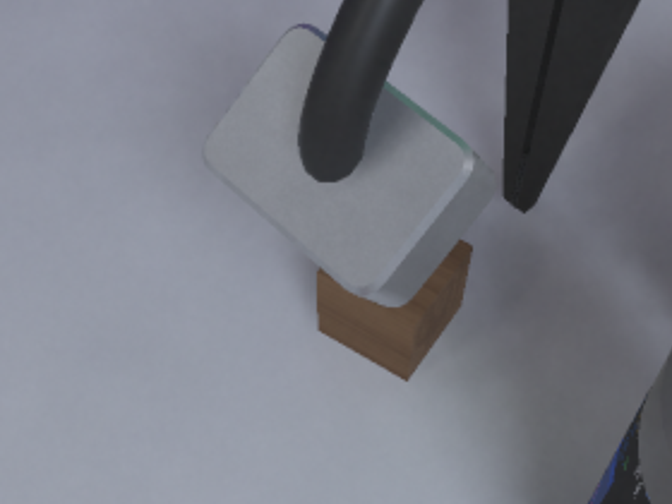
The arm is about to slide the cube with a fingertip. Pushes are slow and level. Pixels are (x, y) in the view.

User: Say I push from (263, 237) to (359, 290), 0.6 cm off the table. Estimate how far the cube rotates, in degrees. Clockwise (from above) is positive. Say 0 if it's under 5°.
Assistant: 0

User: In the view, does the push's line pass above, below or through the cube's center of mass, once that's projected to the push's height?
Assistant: Through it

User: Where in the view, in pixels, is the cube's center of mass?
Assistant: (392, 289)

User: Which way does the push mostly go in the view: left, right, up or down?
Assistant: right
